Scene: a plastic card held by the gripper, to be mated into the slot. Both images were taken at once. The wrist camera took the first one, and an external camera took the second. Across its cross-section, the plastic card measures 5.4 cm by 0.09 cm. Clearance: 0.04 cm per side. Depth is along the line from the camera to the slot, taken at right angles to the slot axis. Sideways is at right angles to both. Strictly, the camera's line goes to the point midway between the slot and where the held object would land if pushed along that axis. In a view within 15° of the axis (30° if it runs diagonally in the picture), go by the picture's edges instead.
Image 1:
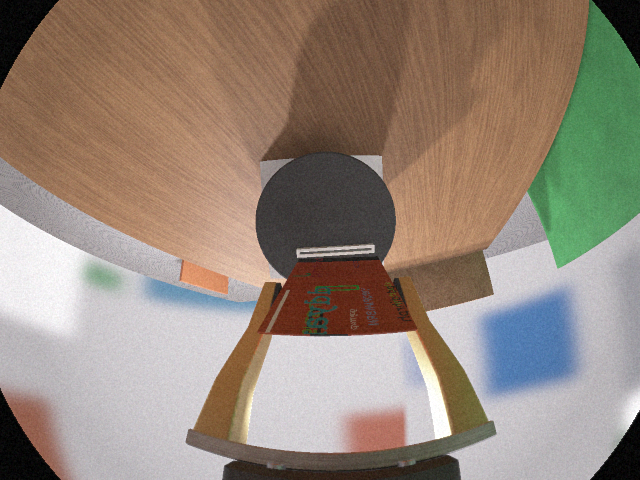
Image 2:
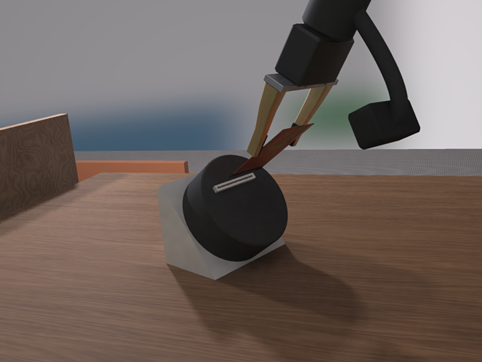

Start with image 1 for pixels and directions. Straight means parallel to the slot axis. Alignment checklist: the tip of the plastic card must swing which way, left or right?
left
